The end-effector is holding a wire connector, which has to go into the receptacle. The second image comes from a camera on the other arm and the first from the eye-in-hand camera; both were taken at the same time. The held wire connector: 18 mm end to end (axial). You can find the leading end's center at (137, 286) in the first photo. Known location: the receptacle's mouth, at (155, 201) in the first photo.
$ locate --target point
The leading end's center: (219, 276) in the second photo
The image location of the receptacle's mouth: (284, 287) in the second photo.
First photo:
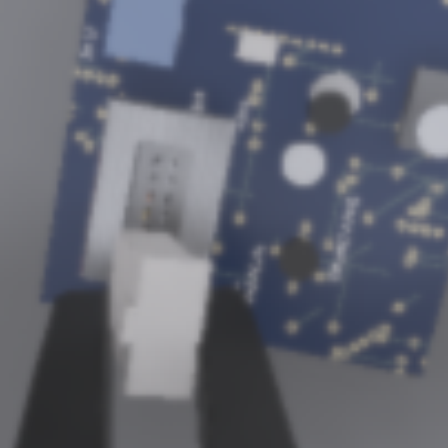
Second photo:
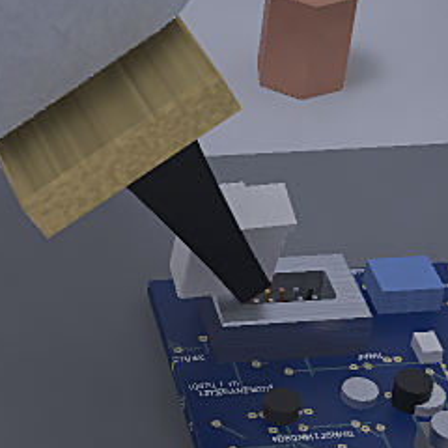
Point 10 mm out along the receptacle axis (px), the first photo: (148, 212)
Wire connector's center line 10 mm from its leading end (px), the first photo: (152, 308)
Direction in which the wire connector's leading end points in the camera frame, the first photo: [-0.26, -0.29, 0.92]
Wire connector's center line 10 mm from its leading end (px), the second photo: (228, 240)
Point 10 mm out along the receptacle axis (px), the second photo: (292, 238)
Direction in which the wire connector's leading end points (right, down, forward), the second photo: [-0.05, 0.55, 0.83]
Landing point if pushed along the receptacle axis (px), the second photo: (217, 290)
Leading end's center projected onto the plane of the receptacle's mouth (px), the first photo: (139, 281)

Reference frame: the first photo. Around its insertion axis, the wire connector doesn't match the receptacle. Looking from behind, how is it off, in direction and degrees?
Counter-clockwise by 2.6°

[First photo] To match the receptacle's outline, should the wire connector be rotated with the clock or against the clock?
with

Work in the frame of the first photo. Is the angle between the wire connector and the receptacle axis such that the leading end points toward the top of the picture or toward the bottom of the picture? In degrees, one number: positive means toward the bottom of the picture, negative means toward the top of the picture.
-3.8

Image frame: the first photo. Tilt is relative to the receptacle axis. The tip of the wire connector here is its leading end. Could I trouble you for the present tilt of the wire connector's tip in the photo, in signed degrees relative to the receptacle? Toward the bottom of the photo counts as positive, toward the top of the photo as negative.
-3.8°

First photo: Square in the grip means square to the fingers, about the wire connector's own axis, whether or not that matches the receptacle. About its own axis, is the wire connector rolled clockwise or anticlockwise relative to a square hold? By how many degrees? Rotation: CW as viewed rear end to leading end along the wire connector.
9.4° clockwise

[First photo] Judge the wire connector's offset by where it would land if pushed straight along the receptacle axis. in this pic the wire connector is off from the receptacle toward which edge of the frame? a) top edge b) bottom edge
b

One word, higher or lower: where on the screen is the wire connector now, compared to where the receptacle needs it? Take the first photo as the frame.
lower

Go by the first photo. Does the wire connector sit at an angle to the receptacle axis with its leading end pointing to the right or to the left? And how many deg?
17.6° left

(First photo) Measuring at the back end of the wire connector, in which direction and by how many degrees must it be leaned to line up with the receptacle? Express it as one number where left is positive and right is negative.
+17.6°

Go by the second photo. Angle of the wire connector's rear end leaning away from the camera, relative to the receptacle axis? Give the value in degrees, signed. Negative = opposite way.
-17.2

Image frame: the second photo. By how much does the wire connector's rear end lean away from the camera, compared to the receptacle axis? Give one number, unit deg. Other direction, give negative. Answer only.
-17.2
